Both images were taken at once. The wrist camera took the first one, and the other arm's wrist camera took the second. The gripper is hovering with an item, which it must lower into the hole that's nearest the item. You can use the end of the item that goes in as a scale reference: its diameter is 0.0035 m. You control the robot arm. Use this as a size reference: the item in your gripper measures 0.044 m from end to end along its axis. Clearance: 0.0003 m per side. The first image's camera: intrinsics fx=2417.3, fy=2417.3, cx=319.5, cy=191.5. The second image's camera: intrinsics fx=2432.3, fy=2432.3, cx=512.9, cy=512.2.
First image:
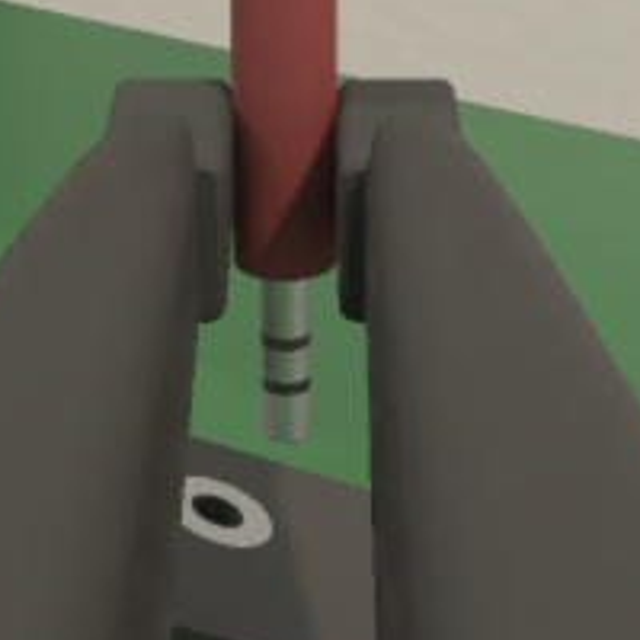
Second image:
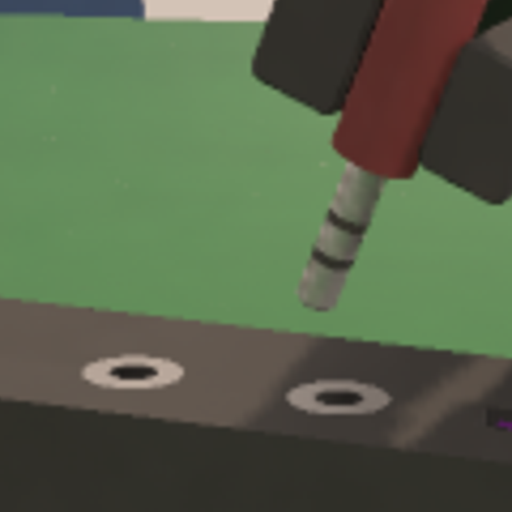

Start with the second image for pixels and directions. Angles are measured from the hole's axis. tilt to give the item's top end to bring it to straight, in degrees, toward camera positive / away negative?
-9°
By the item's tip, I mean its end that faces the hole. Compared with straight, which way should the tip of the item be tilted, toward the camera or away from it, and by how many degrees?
Toward the camera, 9°
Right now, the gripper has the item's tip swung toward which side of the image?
Left
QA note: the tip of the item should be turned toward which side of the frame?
Right
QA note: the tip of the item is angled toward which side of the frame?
Left
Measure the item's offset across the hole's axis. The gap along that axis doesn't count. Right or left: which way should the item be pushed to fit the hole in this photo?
It should be pushed to the right.
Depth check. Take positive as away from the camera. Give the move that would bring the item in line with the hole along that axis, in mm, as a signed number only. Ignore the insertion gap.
-1.2
